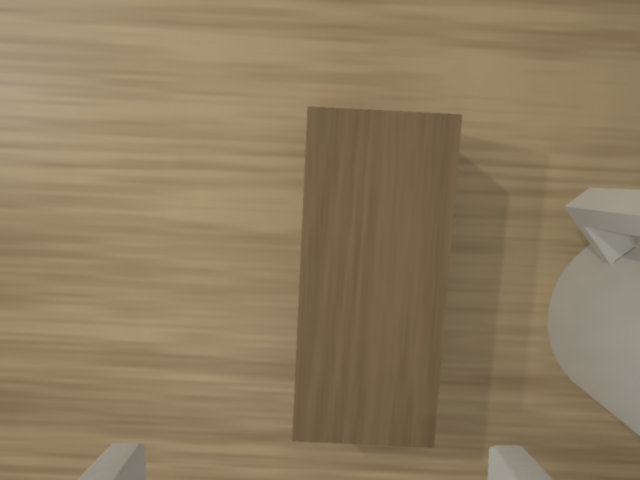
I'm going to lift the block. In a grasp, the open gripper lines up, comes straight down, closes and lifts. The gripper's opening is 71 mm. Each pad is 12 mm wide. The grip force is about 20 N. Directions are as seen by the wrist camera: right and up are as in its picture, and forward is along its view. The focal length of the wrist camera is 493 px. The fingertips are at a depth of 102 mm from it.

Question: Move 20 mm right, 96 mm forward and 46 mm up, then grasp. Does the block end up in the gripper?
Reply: Yes

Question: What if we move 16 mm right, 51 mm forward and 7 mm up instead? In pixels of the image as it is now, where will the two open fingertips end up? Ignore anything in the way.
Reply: (257, 368) and (485, 370)

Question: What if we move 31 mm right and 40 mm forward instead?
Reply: (302, 402) and (548, 404)

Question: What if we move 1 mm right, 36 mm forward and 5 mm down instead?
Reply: (193, 425) and (446, 427)

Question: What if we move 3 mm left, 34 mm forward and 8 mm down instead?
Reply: (177, 437) and (434, 439)

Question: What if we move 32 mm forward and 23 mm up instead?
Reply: (187, 328) and (448, 330)
